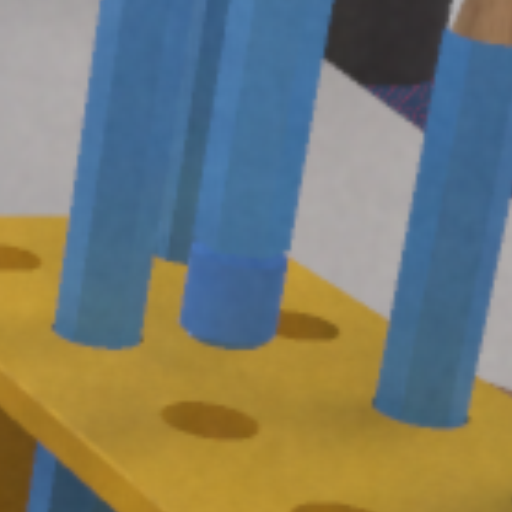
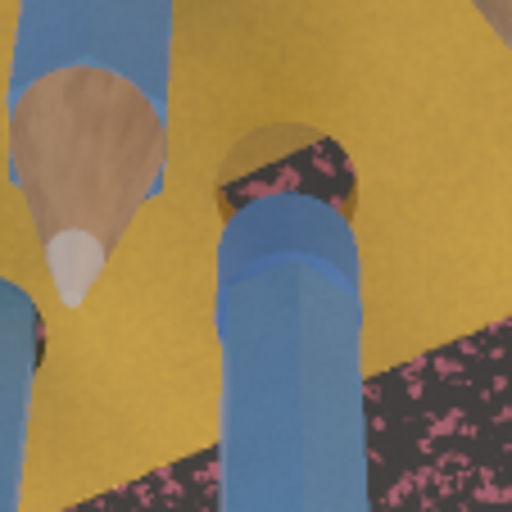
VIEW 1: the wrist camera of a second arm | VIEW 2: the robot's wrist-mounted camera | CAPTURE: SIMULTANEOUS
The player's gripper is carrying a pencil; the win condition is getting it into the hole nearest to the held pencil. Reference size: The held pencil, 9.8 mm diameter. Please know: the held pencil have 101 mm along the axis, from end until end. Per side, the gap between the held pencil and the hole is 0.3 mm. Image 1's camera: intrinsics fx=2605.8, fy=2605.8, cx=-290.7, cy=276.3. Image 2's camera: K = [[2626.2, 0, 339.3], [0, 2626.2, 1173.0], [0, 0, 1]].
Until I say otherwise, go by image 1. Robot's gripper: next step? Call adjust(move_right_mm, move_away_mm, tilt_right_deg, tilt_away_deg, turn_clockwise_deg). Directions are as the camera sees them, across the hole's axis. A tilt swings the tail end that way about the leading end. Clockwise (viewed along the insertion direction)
adjust(-0.2, 0.0, 0, 0, 0)
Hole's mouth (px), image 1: x=210, y=420
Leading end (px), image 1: x=225, y=336
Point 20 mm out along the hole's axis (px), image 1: x=240, y=237
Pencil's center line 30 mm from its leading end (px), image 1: x=272, y=52
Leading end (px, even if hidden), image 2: x=287, y=253
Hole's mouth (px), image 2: x=287, y=192
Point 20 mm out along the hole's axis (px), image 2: x=289, y=334
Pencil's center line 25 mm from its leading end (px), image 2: x=291, y=449
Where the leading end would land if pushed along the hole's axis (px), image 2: x=286, y=189
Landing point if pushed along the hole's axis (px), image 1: x=211, y=420
